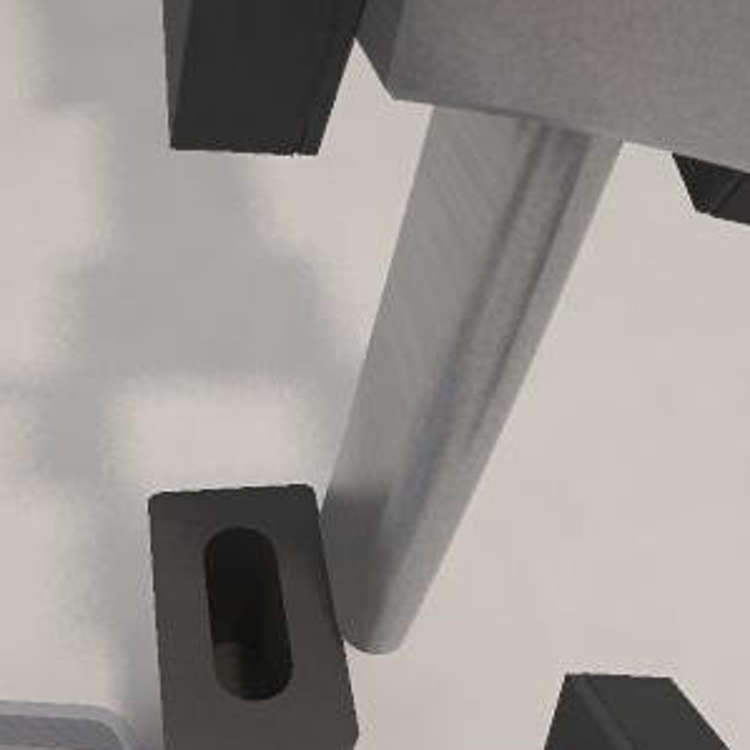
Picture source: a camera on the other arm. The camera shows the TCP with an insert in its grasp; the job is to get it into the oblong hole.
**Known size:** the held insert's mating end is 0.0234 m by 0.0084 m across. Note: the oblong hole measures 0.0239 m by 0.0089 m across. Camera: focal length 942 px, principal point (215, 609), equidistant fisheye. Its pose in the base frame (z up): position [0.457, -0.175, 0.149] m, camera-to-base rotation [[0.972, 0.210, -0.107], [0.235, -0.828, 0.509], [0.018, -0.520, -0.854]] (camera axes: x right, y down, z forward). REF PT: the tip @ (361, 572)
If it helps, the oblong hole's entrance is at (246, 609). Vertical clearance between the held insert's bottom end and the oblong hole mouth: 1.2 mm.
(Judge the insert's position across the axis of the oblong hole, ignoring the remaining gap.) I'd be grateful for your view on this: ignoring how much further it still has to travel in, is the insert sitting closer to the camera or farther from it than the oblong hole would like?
farther
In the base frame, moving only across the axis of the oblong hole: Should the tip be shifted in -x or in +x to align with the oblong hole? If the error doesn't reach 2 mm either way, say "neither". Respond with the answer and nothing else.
-x
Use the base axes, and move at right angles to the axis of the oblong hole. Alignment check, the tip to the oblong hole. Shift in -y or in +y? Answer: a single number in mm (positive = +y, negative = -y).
-8
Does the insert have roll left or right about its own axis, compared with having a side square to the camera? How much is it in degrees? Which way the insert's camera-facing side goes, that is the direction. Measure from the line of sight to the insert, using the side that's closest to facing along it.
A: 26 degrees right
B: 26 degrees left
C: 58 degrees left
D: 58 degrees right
A
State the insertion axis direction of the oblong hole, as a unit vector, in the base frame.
[0.00, 0.00, -1.00]
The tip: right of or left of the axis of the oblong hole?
right
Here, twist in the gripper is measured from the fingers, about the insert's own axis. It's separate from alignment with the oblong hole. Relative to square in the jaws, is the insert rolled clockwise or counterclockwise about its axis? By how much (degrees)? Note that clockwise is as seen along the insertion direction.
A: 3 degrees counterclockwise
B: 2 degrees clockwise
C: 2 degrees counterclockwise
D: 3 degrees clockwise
B
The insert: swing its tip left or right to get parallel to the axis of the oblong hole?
right
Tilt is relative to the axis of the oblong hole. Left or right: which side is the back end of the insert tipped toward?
Right
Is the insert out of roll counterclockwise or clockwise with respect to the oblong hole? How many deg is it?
clockwise, 1 degree
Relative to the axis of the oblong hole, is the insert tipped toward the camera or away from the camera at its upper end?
away
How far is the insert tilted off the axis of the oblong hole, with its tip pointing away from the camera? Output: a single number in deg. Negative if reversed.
-5
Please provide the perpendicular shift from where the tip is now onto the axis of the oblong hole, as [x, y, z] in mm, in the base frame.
[-12.3, -7.7, 0.0]
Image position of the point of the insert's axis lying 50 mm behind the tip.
(490, 207)
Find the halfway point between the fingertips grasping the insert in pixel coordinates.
(576, 96)
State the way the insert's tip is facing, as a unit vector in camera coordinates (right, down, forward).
[-0.11, 0.58, 0.81]
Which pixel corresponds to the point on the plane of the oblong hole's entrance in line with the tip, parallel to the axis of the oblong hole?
(360, 577)
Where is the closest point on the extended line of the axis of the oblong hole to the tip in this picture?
(247, 603)
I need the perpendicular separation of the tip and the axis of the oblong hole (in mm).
15 mm
